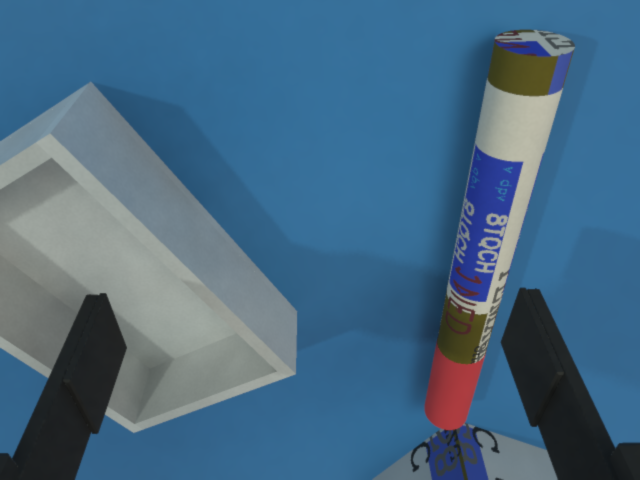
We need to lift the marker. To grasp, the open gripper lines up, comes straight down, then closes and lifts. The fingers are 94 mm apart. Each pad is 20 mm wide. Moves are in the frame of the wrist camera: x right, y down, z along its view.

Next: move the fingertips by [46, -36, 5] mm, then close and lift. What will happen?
It's held firmly, and lifts cleanly.
